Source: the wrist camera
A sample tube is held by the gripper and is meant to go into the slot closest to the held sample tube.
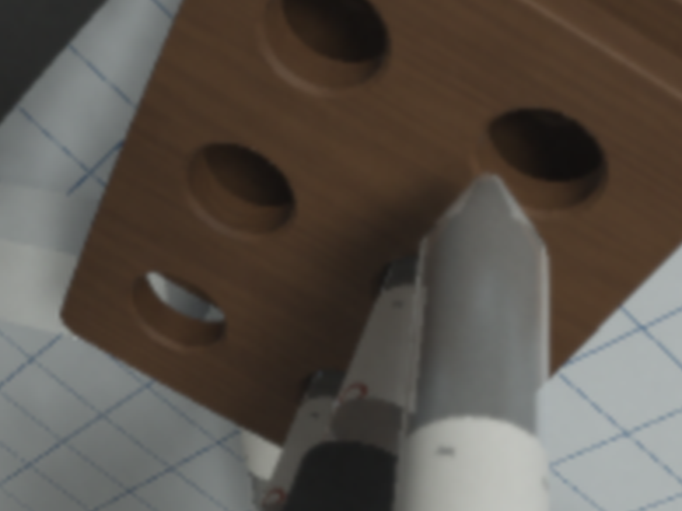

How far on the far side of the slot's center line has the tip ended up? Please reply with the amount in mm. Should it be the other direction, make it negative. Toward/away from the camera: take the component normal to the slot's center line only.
-2
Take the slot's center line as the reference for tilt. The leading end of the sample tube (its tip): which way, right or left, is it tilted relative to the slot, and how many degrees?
Left, 11°
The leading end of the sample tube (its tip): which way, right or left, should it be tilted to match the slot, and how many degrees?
Right, 11°
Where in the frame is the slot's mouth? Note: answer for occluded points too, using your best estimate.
(538, 165)
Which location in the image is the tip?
(487, 185)
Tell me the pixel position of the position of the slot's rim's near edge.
(555, 116)
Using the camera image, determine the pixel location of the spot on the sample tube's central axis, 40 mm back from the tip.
(474, 440)
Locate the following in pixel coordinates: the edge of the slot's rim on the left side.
(477, 144)
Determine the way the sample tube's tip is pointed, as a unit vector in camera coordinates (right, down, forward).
[-0.04, -0.66, 0.75]
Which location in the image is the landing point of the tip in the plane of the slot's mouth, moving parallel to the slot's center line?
(503, 139)
